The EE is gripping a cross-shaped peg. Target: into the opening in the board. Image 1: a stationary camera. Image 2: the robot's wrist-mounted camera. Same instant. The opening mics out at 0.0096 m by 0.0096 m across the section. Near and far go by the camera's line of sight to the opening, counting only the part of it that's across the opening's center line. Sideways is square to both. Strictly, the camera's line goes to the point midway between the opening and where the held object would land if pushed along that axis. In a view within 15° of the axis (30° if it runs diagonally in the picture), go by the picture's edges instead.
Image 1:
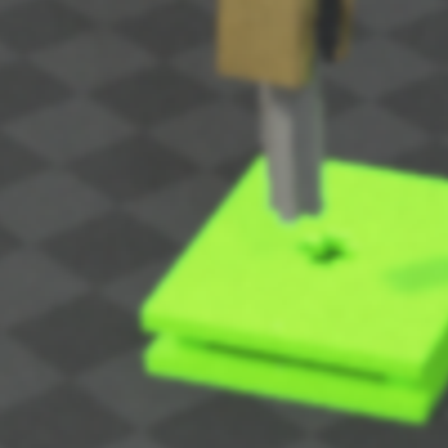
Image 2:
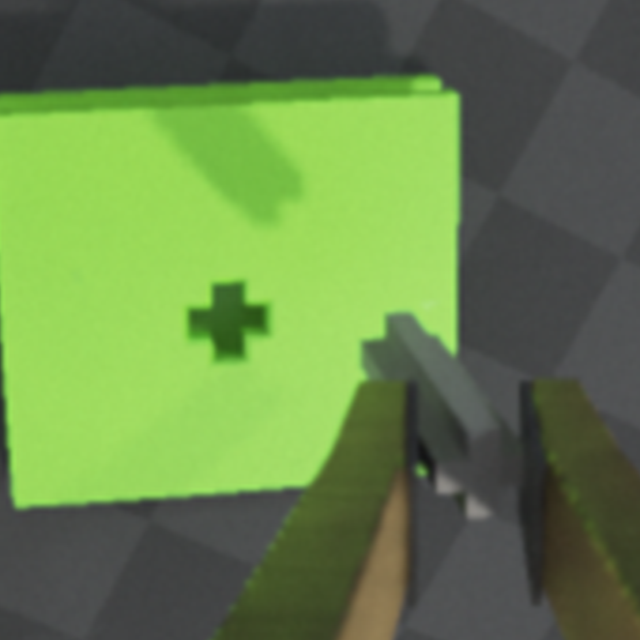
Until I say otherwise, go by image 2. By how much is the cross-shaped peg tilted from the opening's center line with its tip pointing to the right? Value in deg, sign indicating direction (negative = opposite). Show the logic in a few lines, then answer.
Tip at (398, 349)
30 mm back along its center line: (472, 457)
If it were straight, that would be at (472, 457)
The difference has a component of 0.0 px to the left
At about 10.78 px/mm, that's 0.0 / 10.78 = 0.0 mm
Its rear end leans asin(0.0 / 30) = 0° that way
Answer: 0

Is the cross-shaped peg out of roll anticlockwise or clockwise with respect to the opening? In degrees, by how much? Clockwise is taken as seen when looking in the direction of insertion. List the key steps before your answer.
Across its tip, its midline runs from (358, 352) to (437, 346)
Matched to the opening, that would run from (358, 352) to (437, 346)
So it's rolled about 0°
Answer: 0 deg
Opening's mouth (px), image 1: (328, 248)
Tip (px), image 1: (296, 210)
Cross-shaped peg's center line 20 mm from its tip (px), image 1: (290, 97)
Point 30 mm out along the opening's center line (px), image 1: (321, 86)
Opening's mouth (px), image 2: (228, 322)
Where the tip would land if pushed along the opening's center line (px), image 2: (365, 301)
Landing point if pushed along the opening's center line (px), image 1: (301, 300)
